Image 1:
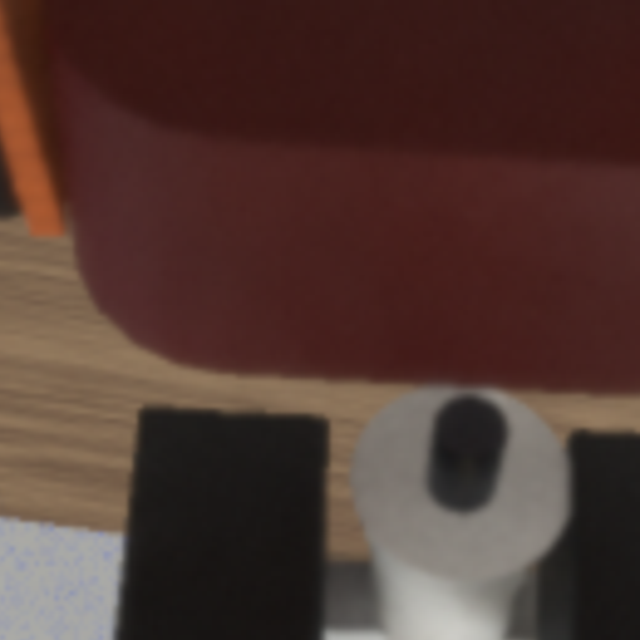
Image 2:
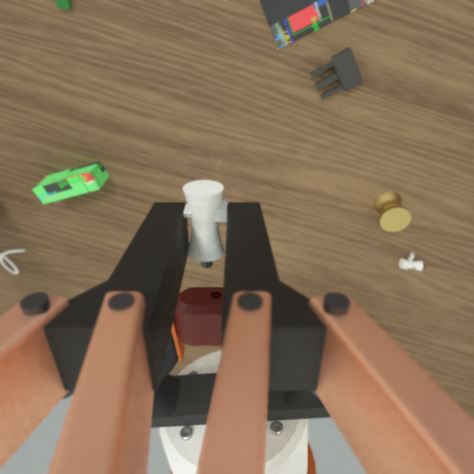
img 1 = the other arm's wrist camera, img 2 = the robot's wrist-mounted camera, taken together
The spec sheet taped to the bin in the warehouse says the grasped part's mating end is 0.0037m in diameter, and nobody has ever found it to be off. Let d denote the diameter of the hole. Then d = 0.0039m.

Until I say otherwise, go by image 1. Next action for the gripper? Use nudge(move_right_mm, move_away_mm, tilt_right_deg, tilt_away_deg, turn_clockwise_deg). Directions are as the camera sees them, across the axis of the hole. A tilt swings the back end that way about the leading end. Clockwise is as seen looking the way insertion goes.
nudge(-2.6, -0.4, 0, 0, 0)
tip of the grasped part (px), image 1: (471, 425)
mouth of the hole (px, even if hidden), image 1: (437, 269)
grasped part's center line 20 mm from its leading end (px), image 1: (436, 619)
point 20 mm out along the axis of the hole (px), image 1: (406, 509)
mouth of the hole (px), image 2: (216, 294)
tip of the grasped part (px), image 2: (206, 264)
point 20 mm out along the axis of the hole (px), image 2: (214, 243)
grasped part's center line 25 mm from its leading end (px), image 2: (203, 191)
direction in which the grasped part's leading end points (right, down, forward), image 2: [0.00, 0.86, 0.51]
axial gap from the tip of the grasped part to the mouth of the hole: 1.19 cm
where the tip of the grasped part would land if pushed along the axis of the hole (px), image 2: (208, 294)
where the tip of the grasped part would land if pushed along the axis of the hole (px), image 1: (498, 272)
